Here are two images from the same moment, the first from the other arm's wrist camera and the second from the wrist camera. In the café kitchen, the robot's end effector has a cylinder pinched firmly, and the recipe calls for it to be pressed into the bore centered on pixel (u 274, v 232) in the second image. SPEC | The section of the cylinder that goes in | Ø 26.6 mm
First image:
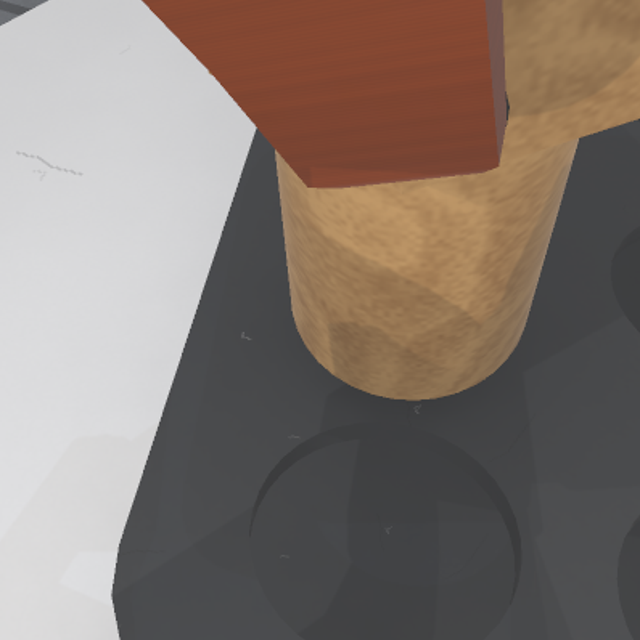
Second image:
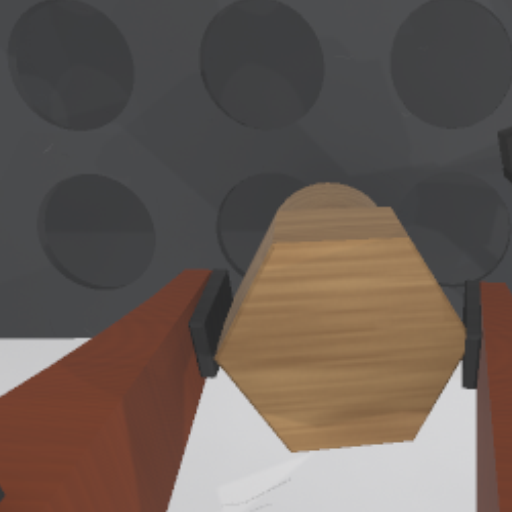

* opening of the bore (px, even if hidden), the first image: [427, 243]
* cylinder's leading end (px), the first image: [408, 293]
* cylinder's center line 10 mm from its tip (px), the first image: [413, 243]
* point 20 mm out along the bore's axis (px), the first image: [453, 118]
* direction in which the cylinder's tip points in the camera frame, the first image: [0.05, 0.51, 0.86]
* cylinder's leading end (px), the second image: [330, 242]
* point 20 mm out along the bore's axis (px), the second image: [252, 248]
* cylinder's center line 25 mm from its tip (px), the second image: [335, 272]
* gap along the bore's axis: 0.0053 m
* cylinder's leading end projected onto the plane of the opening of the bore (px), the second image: [333, 238]
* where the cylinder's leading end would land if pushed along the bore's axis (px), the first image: [402, 323]

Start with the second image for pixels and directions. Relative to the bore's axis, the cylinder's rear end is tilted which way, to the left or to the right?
right

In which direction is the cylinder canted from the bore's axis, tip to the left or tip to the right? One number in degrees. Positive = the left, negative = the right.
+11

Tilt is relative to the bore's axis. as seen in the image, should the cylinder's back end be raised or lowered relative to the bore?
it should be raised.

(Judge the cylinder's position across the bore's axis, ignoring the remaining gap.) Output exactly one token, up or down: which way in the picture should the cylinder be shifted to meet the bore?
up

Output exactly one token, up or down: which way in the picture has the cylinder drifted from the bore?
down

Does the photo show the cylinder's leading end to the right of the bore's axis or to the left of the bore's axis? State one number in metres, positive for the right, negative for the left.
+0.0135

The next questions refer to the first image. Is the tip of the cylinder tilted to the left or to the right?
The tip is tilted to the right.

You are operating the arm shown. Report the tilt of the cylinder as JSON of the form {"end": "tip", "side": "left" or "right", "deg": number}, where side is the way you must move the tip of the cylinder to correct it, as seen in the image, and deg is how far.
{"end": "tip", "side": "left", "deg": 3}

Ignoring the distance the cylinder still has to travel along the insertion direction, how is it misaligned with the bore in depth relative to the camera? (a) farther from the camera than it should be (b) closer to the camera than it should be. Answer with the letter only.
b

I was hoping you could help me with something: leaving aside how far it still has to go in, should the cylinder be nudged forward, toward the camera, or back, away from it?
back
